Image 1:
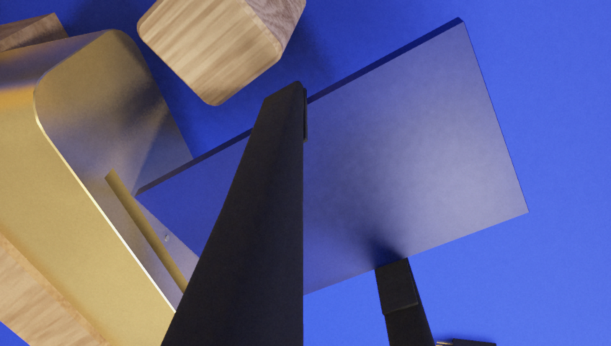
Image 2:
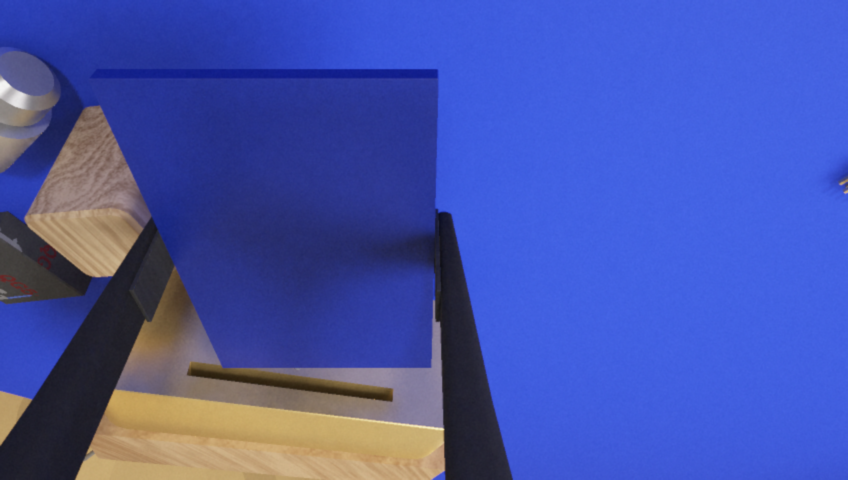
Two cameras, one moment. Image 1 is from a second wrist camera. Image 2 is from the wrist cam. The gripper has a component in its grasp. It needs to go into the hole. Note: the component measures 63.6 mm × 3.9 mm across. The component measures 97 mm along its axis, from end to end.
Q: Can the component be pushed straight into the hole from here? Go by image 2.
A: Not yet. Swing the component's tail end 19° right and 6° towards the camera, pivoting on its tip. Shift the component 7 mm left and 5 mm towards the camera. Then guide it straight in.
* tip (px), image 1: (204, 257)
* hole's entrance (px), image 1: (160, 250)
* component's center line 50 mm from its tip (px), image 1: (337, 198)
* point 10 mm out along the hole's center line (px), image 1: (187, 249)
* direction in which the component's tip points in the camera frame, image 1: [-0.86, 0.41, 0.30]
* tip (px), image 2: (328, 362)
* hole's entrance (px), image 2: (295, 382)
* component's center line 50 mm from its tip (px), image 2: (303, 251)
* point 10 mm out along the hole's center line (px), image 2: (298, 370)
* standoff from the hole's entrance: 11 mm
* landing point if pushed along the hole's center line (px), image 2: (322, 375)
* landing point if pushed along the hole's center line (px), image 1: (174, 258)
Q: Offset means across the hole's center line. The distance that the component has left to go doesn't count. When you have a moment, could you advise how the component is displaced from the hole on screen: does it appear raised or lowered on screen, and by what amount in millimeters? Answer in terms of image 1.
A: Lowered, 3 mm
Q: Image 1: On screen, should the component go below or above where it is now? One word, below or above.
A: above
